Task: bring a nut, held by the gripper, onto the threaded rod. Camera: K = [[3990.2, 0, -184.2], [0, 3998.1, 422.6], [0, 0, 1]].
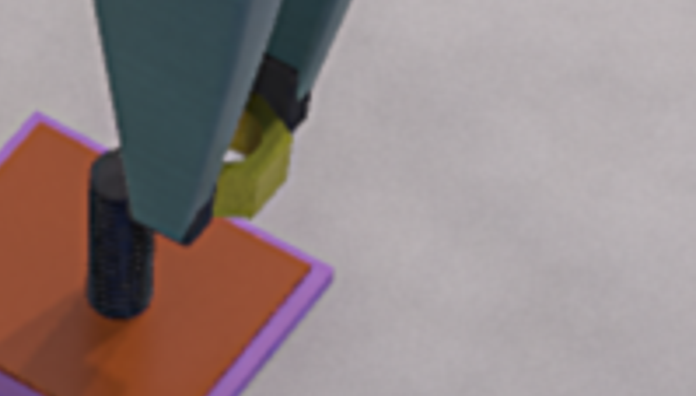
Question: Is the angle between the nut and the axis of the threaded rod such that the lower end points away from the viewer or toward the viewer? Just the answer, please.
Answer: toward

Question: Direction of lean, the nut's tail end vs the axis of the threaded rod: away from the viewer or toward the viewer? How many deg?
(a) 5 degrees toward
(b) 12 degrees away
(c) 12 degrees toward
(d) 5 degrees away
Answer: d

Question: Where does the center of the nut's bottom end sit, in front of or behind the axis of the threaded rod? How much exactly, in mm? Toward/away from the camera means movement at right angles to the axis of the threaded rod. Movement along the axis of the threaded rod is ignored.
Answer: in front, 4 mm

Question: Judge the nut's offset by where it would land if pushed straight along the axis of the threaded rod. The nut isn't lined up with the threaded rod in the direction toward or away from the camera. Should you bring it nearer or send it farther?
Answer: Farther

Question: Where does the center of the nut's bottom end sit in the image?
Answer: (219,176)

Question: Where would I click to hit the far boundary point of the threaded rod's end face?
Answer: (125,146)

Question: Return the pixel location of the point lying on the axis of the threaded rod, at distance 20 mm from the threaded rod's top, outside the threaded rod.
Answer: (126,95)

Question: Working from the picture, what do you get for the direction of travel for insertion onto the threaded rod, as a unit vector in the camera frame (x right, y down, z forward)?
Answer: [0.04, 0.58, 0.81]

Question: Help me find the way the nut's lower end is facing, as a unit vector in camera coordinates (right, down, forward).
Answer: [-0.02, 0.64, 0.77]

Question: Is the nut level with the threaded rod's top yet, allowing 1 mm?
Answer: no

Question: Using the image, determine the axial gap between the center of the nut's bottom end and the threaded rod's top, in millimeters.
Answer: 5 mm

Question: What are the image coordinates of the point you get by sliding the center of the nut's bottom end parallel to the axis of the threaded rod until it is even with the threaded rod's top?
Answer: (218,195)
